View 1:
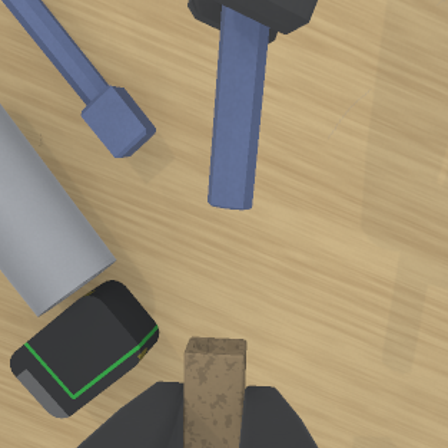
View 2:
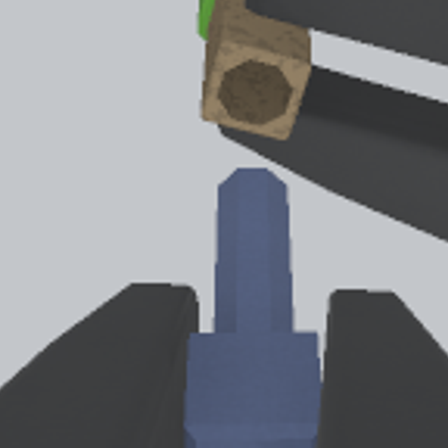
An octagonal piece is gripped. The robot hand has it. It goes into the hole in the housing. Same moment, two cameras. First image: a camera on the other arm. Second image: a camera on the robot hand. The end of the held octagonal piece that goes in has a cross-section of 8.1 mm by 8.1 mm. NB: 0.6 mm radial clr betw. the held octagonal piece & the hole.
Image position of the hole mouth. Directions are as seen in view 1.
[216, 345]
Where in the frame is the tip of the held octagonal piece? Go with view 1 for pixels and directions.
[229, 206]
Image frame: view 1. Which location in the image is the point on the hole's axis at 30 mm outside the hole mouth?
[219, 195]
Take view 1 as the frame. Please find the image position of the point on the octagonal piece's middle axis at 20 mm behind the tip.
[239, 94]
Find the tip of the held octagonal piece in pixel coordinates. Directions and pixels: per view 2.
[252, 197]
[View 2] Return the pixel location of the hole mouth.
[255, 93]
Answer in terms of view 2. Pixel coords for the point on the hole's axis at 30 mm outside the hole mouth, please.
[251, 220]
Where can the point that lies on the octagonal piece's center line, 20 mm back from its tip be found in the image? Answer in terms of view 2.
[253, 290]
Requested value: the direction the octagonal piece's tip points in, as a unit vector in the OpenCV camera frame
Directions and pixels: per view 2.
[-0.08, -0.56, 0.83]
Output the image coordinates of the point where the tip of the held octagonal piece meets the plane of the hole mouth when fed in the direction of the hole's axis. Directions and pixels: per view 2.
[256, 80]
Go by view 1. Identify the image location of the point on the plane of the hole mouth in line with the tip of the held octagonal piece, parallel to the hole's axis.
[225, 345]
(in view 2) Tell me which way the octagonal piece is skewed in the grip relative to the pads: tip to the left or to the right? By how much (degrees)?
4° left
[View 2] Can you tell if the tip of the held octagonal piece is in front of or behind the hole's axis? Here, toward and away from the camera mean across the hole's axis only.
in front
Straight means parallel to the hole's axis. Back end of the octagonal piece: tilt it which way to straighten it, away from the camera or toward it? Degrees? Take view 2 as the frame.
Away from the camera, 3°
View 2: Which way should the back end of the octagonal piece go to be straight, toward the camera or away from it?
Away from the camera, by 3°.
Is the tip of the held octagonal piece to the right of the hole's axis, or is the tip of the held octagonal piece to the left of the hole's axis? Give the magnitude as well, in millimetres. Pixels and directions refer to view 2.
0.1 mm right
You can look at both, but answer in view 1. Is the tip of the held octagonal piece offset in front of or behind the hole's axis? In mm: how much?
0.3 mm behind
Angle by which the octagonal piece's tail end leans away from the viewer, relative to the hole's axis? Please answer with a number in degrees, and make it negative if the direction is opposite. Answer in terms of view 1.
0
